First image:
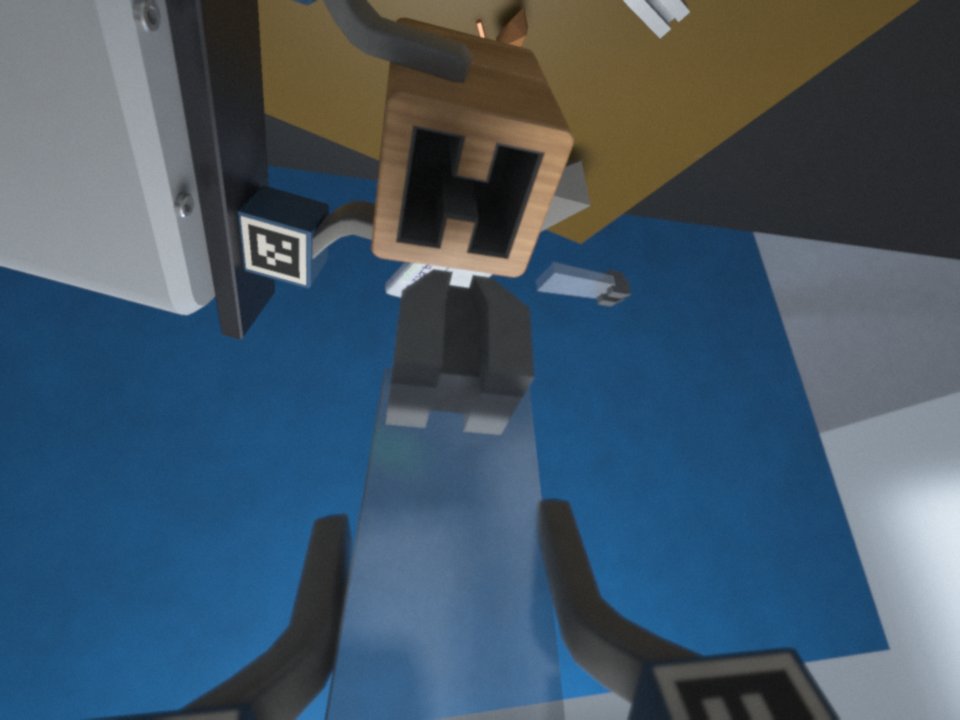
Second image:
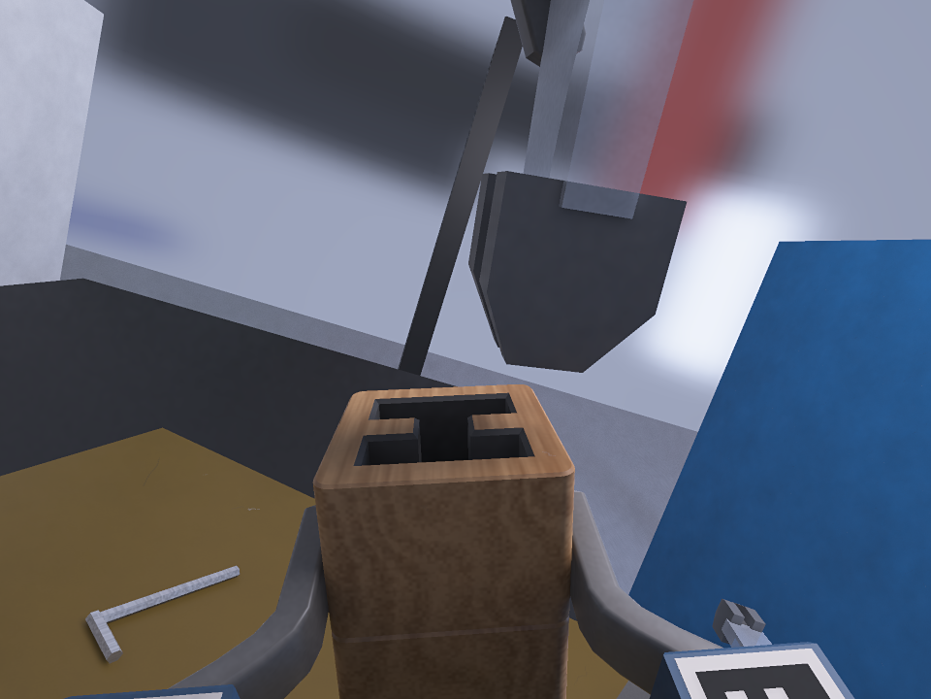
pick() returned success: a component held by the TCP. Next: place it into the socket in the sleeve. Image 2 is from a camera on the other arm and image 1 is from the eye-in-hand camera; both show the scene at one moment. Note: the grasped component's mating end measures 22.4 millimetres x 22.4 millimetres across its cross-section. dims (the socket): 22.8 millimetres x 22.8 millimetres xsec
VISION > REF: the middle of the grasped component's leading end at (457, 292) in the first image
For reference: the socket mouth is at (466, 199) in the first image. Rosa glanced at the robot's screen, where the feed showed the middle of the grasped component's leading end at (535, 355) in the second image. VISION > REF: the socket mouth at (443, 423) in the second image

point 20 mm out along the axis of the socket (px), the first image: (474, 262)
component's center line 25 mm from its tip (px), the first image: (454, 401)
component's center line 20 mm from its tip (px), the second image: (563, 224)
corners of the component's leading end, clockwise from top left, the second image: (494, 339), (560, 347), (582, 372), (506, 364)
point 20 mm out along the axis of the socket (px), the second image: (438, 297)
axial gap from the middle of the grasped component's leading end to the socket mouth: 10 mm
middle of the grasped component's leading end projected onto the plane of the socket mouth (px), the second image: (534, 417)
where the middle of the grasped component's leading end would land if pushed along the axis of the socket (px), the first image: (454, 261)
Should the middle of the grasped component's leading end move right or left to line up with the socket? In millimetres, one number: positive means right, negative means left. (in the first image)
4
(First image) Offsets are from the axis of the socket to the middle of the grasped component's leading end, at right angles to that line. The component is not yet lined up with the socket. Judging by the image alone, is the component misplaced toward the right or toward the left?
Toward the left
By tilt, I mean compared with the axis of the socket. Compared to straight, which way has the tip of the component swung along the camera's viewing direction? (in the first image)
Toward the camera
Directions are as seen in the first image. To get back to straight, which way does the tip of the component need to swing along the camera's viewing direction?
Away from the camera
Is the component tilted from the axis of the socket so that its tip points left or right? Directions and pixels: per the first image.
right
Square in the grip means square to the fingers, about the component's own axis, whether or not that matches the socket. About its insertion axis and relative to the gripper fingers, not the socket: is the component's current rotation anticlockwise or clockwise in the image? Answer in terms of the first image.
clockwise
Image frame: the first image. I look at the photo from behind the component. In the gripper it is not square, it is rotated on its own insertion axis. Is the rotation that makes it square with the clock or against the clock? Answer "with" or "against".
against
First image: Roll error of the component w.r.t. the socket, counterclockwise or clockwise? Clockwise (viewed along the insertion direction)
counterclockwise
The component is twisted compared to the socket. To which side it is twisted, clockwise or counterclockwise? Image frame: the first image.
Counterclockwise
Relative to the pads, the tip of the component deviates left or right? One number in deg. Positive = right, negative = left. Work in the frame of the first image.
5.1
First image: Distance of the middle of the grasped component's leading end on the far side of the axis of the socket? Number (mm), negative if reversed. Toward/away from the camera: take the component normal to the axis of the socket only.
14
